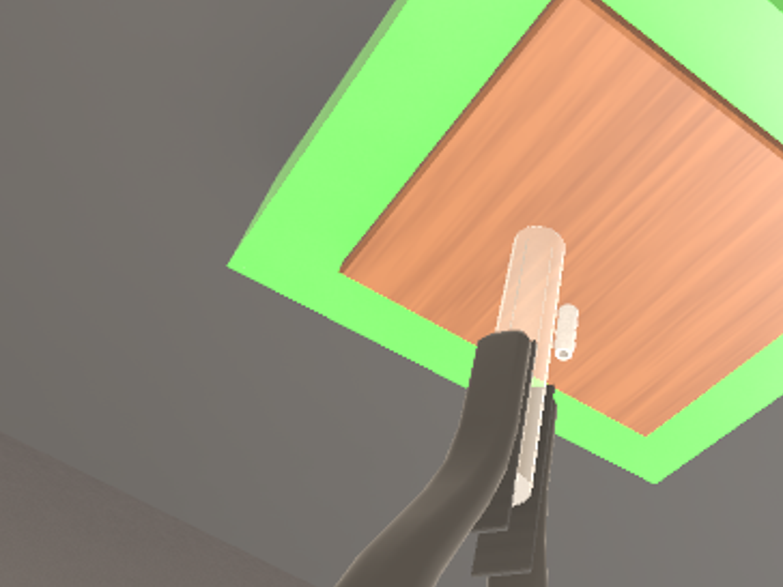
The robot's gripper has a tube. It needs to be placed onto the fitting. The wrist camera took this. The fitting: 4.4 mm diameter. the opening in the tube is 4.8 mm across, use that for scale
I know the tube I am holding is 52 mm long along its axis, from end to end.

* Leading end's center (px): (539, 245)
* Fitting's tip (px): (563, 354)
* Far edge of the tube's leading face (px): (537, 264)
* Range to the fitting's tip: 18.4 cm
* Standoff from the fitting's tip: 2.4 mm
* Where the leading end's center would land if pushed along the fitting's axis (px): (540, 236)
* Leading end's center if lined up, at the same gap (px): (562, 362)
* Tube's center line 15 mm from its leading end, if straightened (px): (529, 302)

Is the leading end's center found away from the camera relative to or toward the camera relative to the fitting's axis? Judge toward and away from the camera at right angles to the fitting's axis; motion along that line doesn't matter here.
Toward

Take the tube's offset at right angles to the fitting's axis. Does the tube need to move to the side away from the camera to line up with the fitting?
Yes
